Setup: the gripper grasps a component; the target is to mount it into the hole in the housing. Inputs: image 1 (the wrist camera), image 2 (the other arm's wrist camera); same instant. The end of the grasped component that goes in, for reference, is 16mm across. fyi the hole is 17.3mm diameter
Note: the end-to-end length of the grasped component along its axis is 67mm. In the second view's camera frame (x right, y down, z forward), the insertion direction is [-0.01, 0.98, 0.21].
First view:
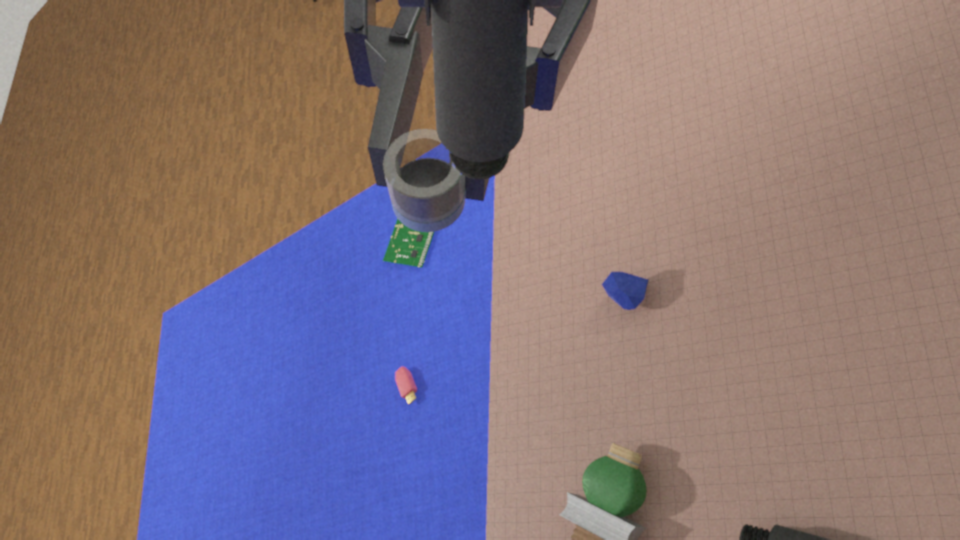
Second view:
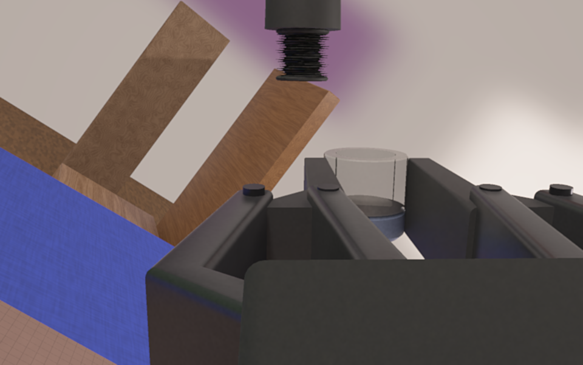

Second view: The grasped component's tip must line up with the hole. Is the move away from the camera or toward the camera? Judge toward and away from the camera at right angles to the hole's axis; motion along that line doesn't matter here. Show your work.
The second view: tip at (301, 80), hole at (365, 153)
The first view: tip at (480, 155), hole at (423, 162)
Let g be the gap along the axis, d the offset away from the second view's camera, and s the offset to the right in the second view
s ≈ -19.2 mm
In the second view it looks 20.7 mm out along the axis: 0.99 g + 0.16 d + 0.01 s = 20.7
In the first view it looks -0.1 mm out along the axis: 0.53 g - 0.77 d + 0.37 s = -0.1
Solving: g = 20.3 mm, d = 4.9 mm
Answer: Toward

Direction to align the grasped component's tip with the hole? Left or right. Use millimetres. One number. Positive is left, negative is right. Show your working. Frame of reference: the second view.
Tip at (301, 80), hole at (365, 153)
Gap along the axis ≈ 20.3 mm
Pushed straight in, it lands at (300, 149)
Its miss has a component of 65.0 px left
Scale that way ≈ 3.39 px/mm
Offset = 65.0 / 3.39 = 19.2 mm
Answer: -19.2

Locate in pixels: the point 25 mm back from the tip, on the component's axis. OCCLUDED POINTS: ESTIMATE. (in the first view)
(480, 98)

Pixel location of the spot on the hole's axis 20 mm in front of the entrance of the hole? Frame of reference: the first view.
(418, 123)

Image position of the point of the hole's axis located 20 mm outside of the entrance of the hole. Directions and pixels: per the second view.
(368, 83)

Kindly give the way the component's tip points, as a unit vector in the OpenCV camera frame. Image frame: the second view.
[-0.01, 0.98, 0.21]

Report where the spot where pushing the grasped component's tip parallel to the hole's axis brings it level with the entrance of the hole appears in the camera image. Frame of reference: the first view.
(480, 192)
